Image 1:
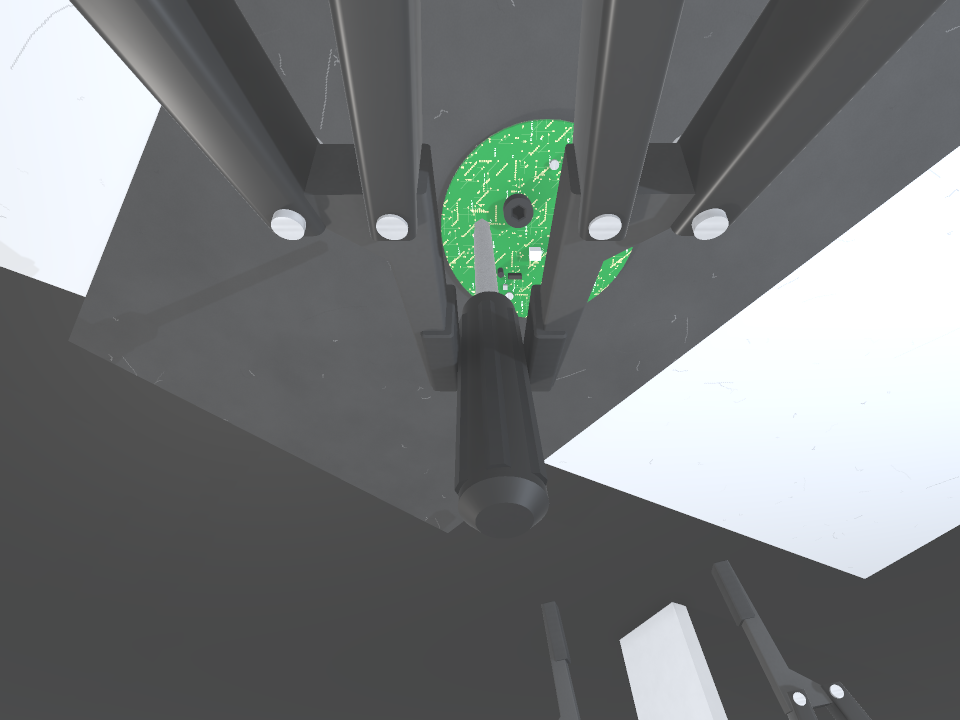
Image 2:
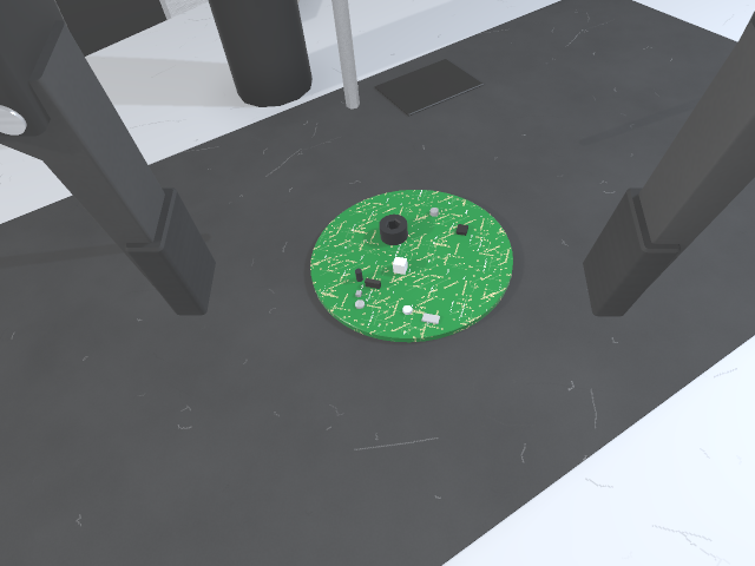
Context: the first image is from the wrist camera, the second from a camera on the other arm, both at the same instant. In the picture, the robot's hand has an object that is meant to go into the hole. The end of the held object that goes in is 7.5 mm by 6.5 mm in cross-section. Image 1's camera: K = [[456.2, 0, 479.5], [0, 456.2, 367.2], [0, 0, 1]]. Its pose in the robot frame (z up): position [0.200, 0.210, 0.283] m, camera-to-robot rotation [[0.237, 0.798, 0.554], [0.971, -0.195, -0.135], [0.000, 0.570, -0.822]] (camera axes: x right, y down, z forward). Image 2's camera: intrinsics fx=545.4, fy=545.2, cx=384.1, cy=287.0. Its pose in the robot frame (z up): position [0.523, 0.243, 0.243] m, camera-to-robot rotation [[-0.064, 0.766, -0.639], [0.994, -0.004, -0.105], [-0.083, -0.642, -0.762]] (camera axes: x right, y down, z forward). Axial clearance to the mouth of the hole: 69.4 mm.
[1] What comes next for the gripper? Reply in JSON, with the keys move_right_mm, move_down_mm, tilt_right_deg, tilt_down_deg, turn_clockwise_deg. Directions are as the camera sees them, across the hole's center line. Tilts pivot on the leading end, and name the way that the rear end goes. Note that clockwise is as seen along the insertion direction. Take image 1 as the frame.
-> {"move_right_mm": 21.7, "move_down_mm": 14.2, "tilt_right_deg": -1, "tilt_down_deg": -1, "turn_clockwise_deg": 0}
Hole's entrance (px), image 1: [518, 213]
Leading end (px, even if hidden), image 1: [481, 226]
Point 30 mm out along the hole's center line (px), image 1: [522, 229]
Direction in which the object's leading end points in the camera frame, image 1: [-0.02, -0.59, 0.81]
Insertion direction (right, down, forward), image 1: [0.00, -0.57, 0.82]
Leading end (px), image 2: [353, 105]
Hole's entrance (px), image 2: [393, 223]
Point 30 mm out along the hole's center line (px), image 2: [389, 185]
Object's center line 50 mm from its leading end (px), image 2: [341, 11]
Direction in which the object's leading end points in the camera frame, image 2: [0.07, 0.62, 0.78]
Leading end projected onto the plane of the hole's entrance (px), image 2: [367, 203]
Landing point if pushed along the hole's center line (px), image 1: [481, 187]
